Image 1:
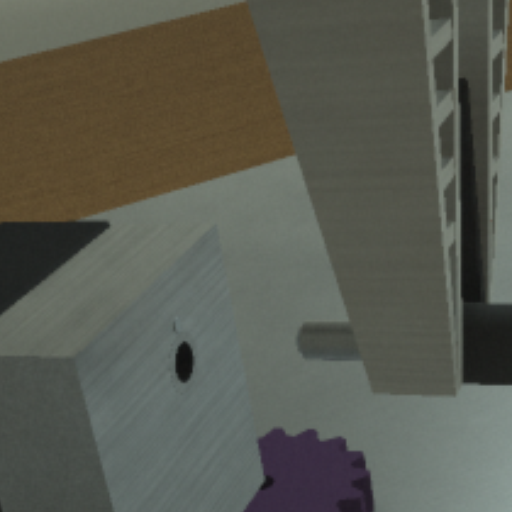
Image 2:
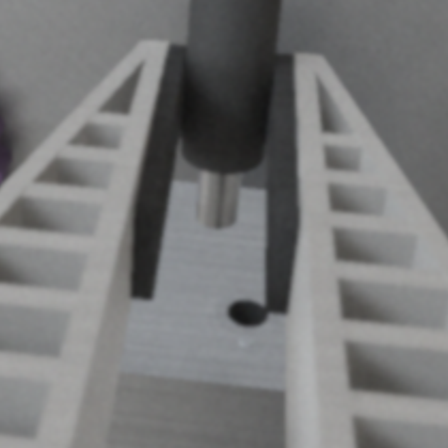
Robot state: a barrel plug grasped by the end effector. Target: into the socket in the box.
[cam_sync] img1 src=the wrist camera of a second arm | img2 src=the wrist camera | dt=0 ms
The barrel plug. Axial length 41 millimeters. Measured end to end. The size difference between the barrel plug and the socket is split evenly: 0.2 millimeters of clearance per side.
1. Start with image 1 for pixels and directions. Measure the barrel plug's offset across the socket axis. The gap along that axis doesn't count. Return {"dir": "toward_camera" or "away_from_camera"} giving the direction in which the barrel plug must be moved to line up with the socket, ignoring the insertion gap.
{"dir": "toward_camera"}
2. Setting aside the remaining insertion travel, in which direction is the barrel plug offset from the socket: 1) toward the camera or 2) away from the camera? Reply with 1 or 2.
2
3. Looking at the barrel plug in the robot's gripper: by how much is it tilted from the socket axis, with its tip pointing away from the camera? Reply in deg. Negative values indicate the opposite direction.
0
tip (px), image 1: (301, 340)
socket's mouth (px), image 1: (184, 362)
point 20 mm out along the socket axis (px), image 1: (315, 366)
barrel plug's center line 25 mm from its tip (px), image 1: (476, 343)
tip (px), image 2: (216, 221)
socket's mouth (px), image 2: (247, 313)
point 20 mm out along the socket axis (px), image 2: (260, 196)
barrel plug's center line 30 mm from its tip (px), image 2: (234, 14)
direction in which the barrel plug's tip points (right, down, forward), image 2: [-0.04, 0.88, 0.48]
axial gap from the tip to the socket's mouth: 16.1 mm
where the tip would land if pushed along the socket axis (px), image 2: (207, 314)
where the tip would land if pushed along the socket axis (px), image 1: (198, 337)
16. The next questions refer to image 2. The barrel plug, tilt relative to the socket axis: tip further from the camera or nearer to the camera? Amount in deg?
0 degrees
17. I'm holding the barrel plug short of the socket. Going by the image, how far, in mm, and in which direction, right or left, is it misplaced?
5.5 mm, left
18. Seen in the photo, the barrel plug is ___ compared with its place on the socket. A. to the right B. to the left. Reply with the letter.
B
